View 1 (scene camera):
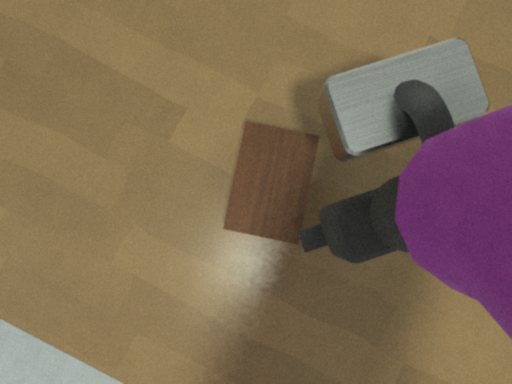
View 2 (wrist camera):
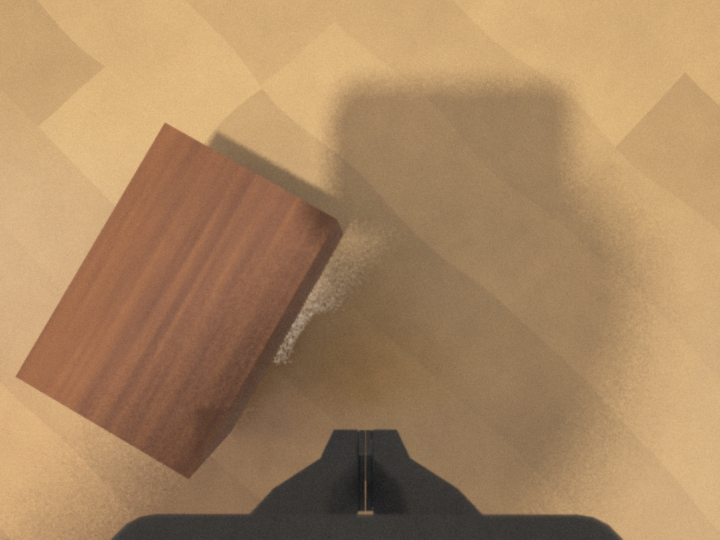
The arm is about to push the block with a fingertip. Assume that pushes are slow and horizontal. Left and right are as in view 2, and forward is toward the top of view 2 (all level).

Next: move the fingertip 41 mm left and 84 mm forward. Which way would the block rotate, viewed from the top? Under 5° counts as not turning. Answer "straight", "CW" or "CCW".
CCW

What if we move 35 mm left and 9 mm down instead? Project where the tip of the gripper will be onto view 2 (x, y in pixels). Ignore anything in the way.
(265, 442)

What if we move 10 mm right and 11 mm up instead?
(400, 471)
